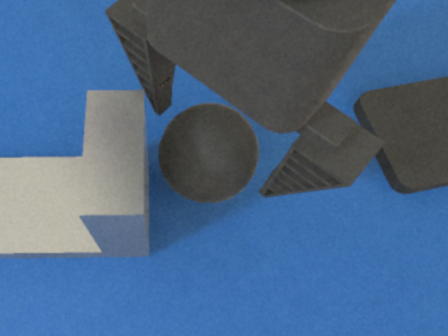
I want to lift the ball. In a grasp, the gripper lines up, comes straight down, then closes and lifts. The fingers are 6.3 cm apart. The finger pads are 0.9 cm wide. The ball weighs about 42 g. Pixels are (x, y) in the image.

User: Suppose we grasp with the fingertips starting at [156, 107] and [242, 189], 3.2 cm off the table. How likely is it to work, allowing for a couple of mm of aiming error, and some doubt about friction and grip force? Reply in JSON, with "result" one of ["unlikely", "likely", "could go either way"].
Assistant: {"result": "could go either way"}
